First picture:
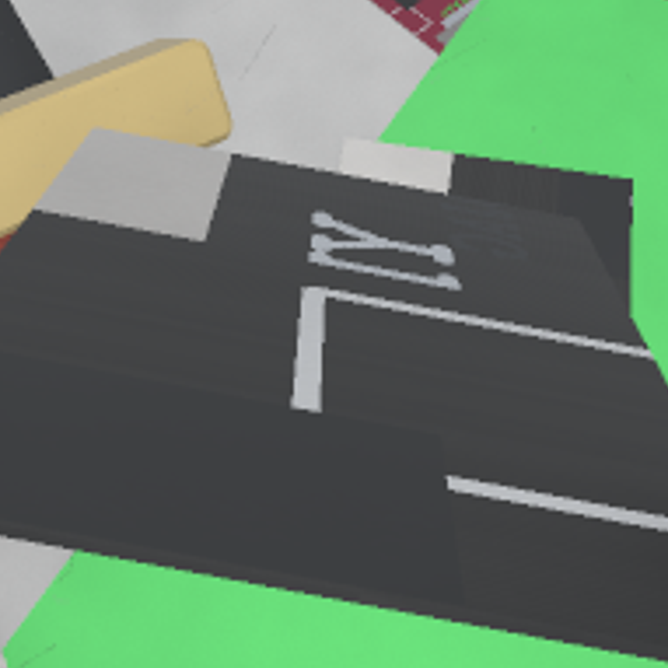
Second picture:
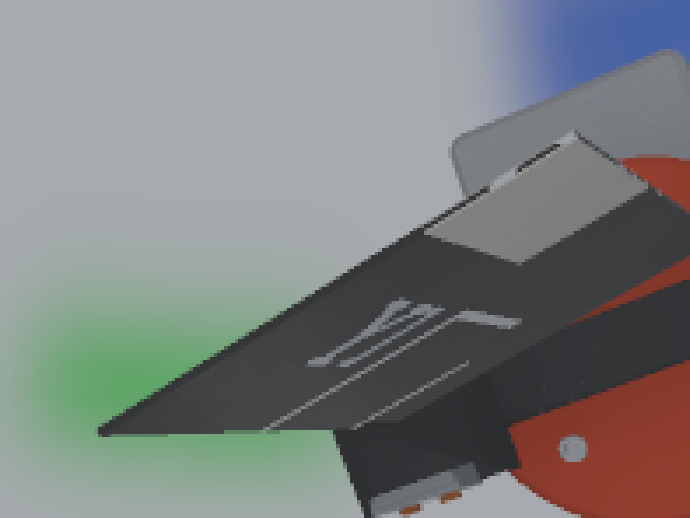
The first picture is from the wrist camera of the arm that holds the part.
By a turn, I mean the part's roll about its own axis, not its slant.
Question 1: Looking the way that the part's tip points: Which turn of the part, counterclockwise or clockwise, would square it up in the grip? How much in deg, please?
8° counterclockwise

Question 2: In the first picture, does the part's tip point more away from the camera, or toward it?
Away

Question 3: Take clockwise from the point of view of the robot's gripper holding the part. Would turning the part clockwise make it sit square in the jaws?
No
